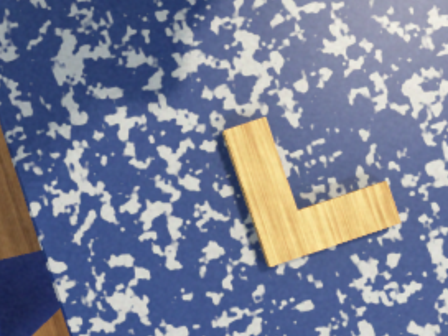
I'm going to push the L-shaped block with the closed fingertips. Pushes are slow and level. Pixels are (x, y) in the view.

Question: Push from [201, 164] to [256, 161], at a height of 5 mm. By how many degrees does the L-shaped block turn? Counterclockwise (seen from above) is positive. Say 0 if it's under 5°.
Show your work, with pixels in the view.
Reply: In the view, it goes mostly right.
The center of mass is at [298, 201].
The push's line passes above the center of mass.
Pushing right, above the center of mass, turns it clockwise.
Answer: -17
